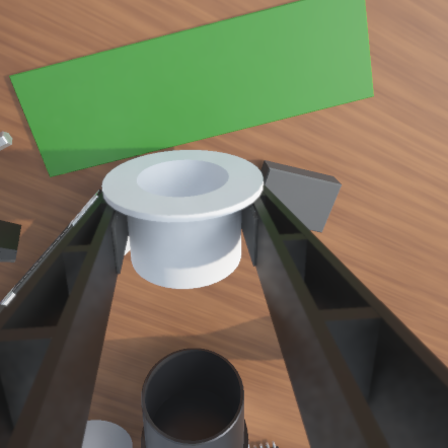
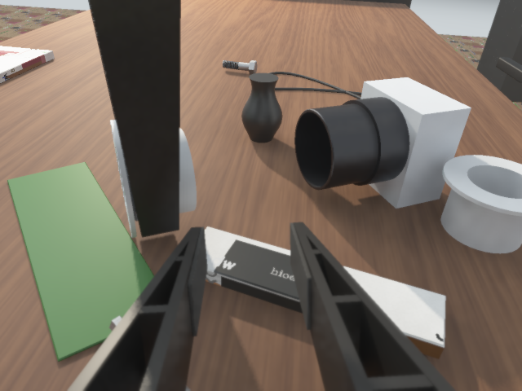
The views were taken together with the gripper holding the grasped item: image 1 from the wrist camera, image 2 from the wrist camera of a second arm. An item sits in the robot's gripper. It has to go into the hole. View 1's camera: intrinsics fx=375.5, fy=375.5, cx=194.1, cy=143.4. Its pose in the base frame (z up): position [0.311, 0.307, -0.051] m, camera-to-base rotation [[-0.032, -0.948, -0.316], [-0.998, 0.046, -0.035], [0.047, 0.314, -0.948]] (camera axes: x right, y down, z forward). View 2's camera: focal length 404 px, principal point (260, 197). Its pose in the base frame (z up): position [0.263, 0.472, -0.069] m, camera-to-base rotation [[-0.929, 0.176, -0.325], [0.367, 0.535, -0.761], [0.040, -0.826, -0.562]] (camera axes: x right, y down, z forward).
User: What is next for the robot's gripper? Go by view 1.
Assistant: It's lined up and straight, so guide it straight in.
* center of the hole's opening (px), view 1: (192, 389)
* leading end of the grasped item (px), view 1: (186, 251)
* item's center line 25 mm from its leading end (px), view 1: (183, 188)
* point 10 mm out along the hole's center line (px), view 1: (191, 371)
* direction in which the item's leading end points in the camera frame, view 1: [0.03, 0.95, 0.32]
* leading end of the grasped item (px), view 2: (186, 169)
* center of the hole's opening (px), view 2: (312, 150)
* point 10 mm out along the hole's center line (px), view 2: (294, 152)
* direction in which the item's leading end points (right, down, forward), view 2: [0.93, -0.17, 0.33]
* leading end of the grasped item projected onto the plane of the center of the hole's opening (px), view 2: (312, 150)
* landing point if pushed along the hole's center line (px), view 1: (192, 389)
